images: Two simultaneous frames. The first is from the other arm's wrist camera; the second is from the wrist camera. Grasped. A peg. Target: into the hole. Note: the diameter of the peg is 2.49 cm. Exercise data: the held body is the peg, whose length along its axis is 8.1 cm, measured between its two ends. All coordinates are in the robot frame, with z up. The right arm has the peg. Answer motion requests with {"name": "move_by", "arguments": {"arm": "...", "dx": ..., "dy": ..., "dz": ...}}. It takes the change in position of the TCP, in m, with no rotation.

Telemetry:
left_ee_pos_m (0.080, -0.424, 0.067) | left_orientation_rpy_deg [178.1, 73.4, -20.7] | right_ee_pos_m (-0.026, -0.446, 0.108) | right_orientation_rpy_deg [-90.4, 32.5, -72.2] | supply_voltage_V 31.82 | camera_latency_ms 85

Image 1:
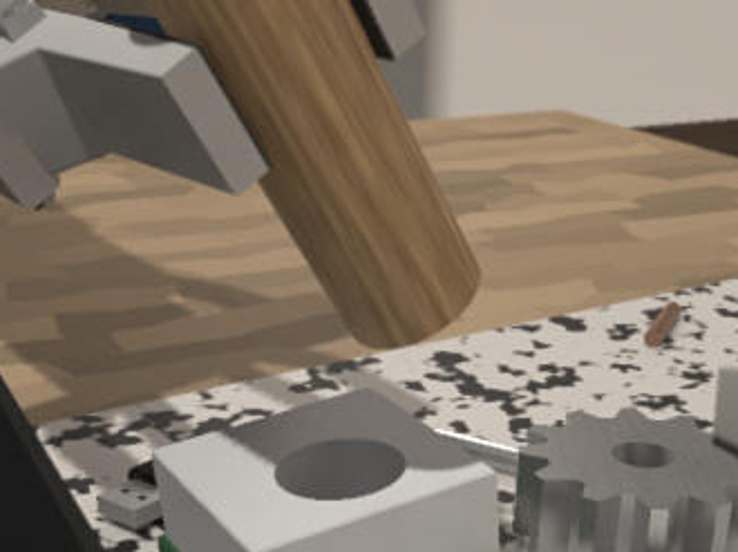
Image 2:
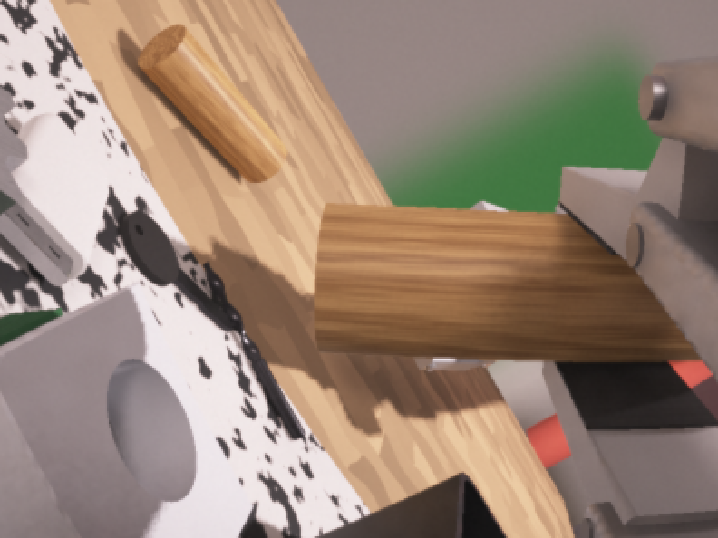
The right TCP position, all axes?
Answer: (-0.026, -0.446, 0.108)

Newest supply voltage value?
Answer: 31.82 V

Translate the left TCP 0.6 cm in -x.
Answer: {"name": "move_by", "arguments": {"arm": "left", "dx": -0.006, "dy": 0.000, "dz": 0.000}}
